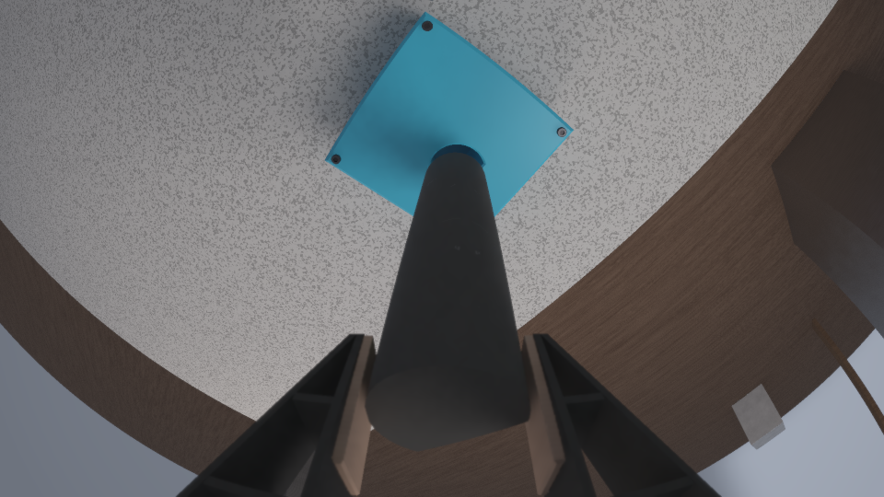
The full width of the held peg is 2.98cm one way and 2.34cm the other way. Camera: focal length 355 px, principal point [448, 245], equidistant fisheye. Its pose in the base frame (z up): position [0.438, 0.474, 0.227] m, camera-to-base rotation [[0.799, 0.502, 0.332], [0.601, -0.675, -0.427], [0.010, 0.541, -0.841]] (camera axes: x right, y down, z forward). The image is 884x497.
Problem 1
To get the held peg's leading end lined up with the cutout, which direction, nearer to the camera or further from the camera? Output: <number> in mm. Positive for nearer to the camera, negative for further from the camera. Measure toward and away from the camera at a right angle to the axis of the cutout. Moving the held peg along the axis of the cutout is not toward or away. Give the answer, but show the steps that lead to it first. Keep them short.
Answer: Leading end at [455, 182], cutout at [456, 171]
Gap along the axis ≈ 18.5 mm
Pushed straight in, it lands at [454, 168]
Its miss has a component of 3.0 px nearer to the camera
Scale that way ≈ 1.75 px/mm
Offset = 3.0 / 1.75 = 1.7 mm
Answer: -1.7
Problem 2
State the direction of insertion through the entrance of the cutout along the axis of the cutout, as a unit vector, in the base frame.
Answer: [0.00, 0.00, -1.00]
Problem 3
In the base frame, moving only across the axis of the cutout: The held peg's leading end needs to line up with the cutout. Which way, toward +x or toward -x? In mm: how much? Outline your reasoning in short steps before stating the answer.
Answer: Move to the right ≈ 1.2 mm, along [0.75, 0.66, 0.00]
Move further from the camera ≈ 1.7 mm, along [0.66, -0.75, 0.00]
x: 1.2 × 0.75 + 1.7 × 0.66 = 2.0 mm
Answer: +x, 2.0 mm
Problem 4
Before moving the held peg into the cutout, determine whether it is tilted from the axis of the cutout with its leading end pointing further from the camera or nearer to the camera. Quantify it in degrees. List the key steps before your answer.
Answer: If it were straight, the held peg would be seen about 23° from end-on
It's seen about 19° from end-on
Its tail end leans 23 - 19 = 4° nearer to the camera, so its leading end points further from the camera
Answer: further, 4 degrees
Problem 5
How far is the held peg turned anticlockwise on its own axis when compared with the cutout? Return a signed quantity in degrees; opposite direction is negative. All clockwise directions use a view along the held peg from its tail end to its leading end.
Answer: -23
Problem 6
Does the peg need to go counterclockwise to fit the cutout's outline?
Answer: Yes
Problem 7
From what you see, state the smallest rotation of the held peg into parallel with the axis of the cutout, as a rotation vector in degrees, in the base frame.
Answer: [2, 4, 0]
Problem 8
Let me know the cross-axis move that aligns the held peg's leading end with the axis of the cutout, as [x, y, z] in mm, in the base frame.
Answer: [2.1, -0.4, 0.0]
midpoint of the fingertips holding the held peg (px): [448, 358]
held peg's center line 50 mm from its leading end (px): [453, 227]
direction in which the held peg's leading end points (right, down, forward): [0.03, -0.48, 0.88]
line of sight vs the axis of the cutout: 21 degrees
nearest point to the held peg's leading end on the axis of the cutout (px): [458, 185]
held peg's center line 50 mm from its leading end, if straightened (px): [458, 235]
